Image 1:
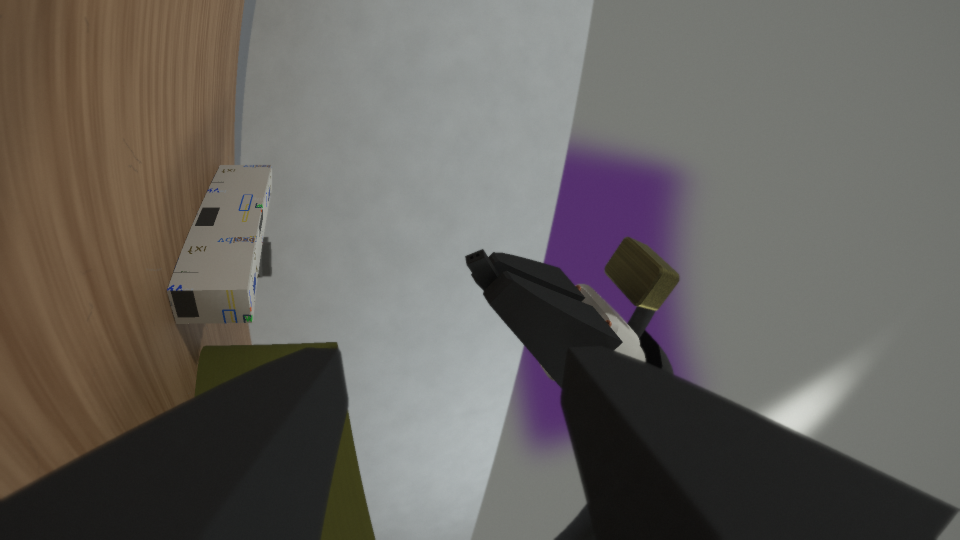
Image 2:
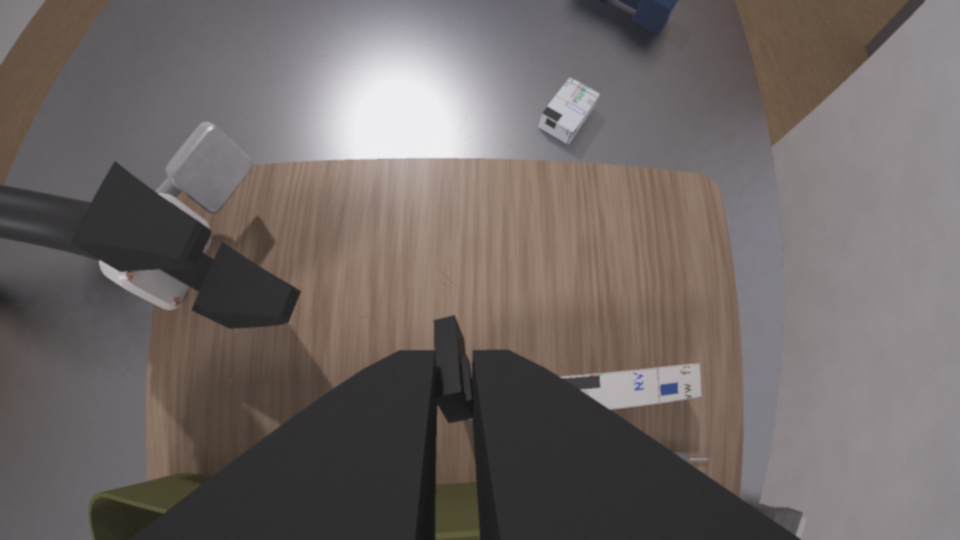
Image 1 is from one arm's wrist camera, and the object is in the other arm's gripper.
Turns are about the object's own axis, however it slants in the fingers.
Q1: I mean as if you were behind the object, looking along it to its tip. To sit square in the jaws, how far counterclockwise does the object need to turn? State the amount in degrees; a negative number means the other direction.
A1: -16
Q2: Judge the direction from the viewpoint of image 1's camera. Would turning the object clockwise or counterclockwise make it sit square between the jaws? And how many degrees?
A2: 16° counterclockwise
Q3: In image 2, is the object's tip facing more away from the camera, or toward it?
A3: away
